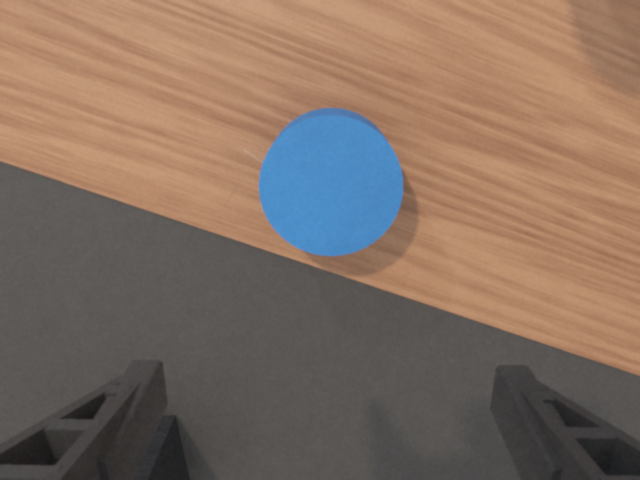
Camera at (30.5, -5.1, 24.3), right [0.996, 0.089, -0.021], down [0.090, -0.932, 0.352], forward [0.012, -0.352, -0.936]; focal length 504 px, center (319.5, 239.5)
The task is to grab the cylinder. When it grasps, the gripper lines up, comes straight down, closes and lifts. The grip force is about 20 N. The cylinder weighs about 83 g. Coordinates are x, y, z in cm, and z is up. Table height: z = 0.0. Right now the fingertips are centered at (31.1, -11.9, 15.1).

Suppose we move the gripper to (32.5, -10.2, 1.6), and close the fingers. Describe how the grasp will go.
A finger hits the cylinder on the way in.

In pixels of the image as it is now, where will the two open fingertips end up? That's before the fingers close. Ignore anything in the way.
(286, 172) and (442, 173)

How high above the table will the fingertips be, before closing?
1.6 cm

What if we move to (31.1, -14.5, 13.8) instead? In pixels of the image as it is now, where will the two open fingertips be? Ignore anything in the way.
(183, 434) and (455, 439)

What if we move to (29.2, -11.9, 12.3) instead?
(131, 313) and (394, 316)

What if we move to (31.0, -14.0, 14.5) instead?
(172, 437) and (463, 442)

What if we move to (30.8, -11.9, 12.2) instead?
(187, 316) and (449, 319)
